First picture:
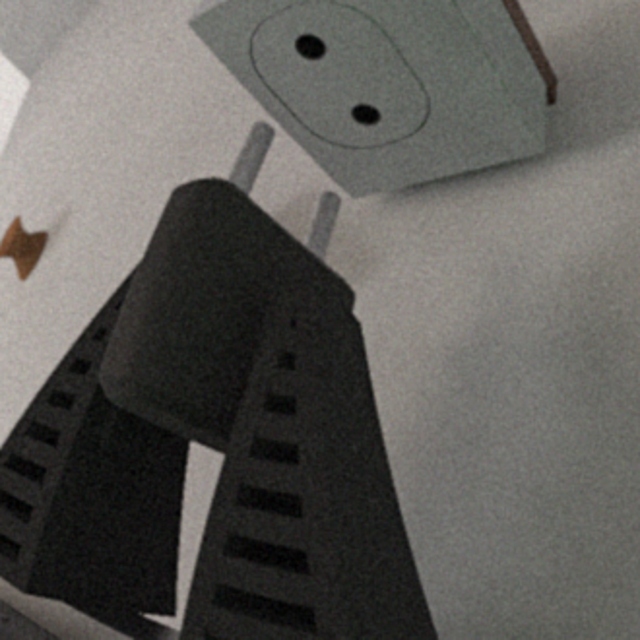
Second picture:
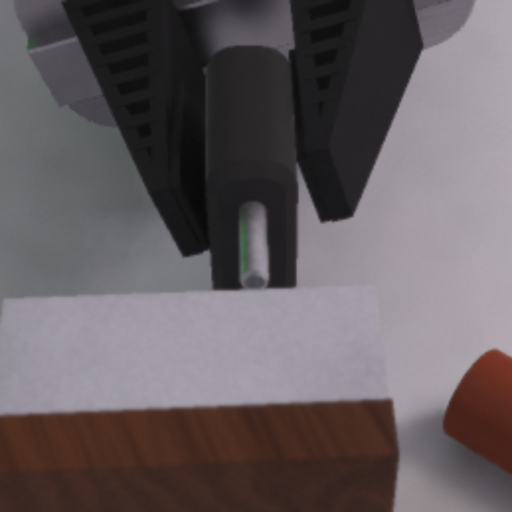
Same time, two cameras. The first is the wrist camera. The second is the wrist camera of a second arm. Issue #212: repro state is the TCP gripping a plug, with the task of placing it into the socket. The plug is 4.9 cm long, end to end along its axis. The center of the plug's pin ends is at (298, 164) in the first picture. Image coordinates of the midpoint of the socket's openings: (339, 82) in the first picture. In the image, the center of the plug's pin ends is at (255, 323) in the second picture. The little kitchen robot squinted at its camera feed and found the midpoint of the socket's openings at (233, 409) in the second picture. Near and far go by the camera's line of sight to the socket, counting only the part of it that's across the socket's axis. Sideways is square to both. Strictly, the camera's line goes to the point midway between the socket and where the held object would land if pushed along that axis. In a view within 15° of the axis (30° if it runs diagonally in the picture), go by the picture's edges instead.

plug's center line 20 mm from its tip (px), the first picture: (263, 262)
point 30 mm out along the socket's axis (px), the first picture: (294, 214)
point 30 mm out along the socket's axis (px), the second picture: (230, 270)
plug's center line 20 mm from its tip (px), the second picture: (253, 234)
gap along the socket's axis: 18 mm
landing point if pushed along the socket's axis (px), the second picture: (259, 411)
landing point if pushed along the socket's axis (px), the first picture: (325, 90)
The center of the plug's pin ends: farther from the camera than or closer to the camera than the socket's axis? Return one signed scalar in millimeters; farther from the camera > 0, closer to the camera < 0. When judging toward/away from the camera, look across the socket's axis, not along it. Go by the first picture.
3
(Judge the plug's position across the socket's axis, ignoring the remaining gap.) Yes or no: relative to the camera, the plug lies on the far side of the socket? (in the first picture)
Yes
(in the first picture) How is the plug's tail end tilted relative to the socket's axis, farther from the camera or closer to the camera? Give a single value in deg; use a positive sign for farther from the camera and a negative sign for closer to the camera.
-1
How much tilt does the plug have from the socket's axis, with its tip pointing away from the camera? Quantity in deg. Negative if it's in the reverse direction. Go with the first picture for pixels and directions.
1
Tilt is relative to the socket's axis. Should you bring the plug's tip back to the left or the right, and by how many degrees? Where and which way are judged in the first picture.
The left, 2°
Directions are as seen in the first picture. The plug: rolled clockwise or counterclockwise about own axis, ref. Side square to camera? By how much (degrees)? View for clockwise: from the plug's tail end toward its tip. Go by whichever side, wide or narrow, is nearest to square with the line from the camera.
35° clockwise
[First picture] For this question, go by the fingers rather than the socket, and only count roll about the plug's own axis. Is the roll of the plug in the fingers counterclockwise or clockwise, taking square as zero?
counterclockwise
